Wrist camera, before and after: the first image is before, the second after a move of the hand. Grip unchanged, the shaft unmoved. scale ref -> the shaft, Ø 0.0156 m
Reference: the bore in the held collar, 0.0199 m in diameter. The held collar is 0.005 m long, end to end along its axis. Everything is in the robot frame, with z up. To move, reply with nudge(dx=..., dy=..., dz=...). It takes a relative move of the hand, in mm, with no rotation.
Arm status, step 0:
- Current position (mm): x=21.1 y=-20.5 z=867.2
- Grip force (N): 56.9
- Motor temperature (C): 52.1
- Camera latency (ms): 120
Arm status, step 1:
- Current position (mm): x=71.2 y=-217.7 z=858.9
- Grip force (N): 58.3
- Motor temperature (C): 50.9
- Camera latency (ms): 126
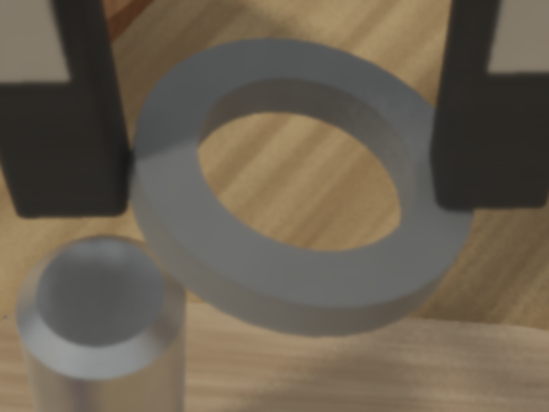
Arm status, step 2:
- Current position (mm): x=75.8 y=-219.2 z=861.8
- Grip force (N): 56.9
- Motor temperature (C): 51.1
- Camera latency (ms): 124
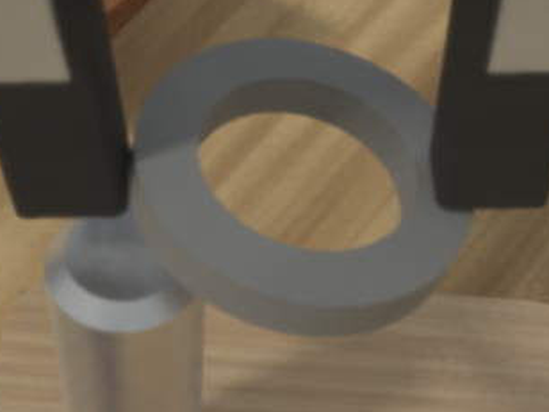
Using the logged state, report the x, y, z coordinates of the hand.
x=75.8 y=-219.2 z=861.8
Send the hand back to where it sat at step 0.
nudge(dx=-54.7, dy=198.7, dz=5.4)
